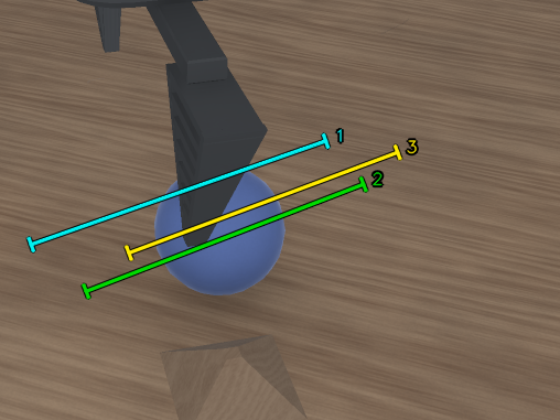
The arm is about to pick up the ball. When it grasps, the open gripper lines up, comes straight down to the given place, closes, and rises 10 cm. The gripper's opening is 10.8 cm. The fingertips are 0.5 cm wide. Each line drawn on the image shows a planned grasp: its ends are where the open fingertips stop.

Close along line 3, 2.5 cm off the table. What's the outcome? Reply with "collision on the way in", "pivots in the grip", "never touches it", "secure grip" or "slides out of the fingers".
secure grip
